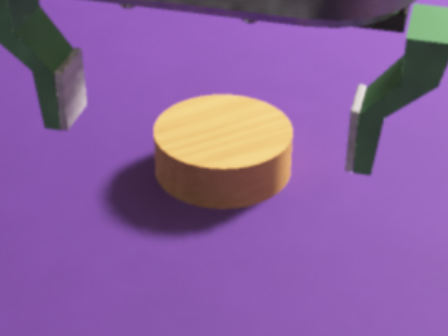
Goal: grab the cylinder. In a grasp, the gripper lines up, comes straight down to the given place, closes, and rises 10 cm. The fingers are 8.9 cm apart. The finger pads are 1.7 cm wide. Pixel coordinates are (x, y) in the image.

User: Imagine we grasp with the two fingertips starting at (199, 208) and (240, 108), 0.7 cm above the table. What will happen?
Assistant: It's held firmly, and lifts cleanly.
